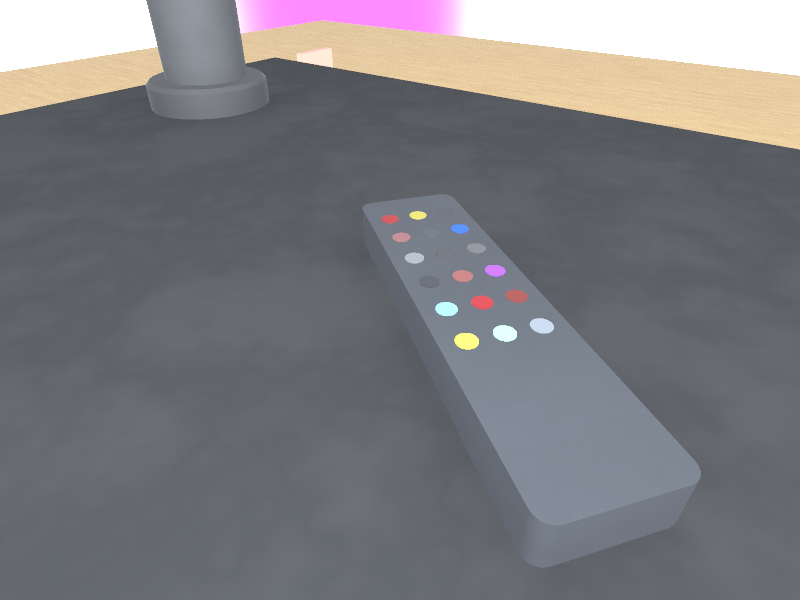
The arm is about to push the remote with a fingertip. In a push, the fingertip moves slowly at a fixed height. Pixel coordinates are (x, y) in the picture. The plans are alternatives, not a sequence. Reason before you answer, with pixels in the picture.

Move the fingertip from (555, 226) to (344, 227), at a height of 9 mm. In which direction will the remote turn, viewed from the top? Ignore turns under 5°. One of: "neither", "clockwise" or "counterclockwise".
Center of mass: (474, 316)
Looking along the push, its line passes 61 mm right of the center of mass.
Pushing on the right turns it counterclockwise.
Answer: counterclockwise

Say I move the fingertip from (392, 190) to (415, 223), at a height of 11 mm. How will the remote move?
Center of mass: (474, 316)
The line of the push goes through the center of mass.
That leaves almost no lever to turn it.
Answer: It slides along with almost no turn.
